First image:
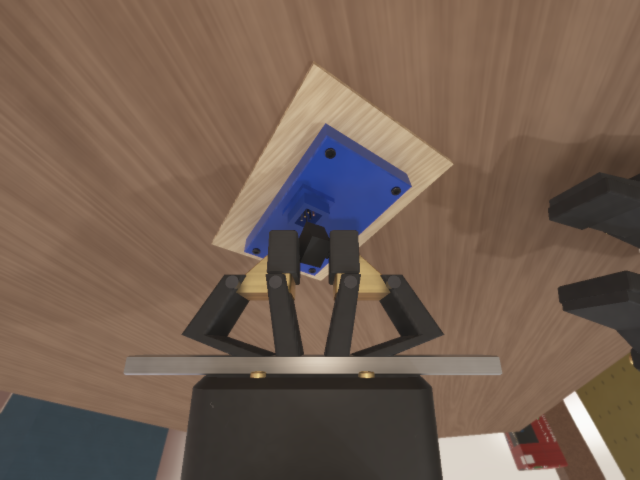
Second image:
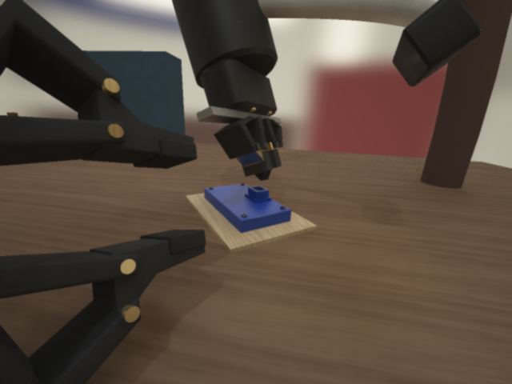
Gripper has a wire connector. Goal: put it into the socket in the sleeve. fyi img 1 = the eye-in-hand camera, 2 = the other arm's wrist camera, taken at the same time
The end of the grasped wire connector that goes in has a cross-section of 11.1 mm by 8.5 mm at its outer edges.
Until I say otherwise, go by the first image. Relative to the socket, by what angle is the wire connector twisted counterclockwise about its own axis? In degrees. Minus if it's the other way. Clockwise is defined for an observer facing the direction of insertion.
7
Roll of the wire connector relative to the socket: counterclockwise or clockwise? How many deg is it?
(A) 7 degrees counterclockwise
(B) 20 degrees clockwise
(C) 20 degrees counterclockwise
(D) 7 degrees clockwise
A
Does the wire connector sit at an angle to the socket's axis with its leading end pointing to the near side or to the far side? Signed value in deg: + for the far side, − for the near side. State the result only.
19
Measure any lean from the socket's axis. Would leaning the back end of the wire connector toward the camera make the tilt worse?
Yes
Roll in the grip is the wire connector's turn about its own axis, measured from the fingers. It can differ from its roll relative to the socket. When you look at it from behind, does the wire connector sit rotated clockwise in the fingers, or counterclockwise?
clockwise
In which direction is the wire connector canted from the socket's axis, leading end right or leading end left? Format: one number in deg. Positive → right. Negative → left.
-9
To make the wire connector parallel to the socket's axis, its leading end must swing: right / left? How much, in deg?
9 degrees right
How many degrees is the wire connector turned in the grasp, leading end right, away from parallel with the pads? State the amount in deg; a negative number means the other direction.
-11
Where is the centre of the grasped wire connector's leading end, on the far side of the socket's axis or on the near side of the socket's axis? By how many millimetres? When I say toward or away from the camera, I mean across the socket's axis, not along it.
2.2 mm to the near side
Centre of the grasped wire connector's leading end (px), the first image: (310, 234)
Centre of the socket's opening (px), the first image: (308, 219)
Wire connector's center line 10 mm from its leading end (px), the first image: (314, 246)
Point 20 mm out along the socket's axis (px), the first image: (308, 252)
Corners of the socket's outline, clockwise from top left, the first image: (306, 208), (322, 215), (309, 229), (294, 223)
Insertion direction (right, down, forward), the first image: [-0.04, -0.75, 0.66]
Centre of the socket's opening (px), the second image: (258, 188)
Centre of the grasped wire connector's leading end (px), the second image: (260, 177)
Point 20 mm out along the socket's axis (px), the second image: (259, 167)
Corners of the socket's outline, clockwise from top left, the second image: (251, 187), (259, 186), (265, 189), (257, 190)
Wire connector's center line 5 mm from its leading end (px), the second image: (262, 172)
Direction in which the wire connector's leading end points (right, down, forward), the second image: [-0.26, 0.78, 0.57]
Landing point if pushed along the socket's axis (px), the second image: (260, 189)
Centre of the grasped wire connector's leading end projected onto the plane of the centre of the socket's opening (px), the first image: (309, 215)
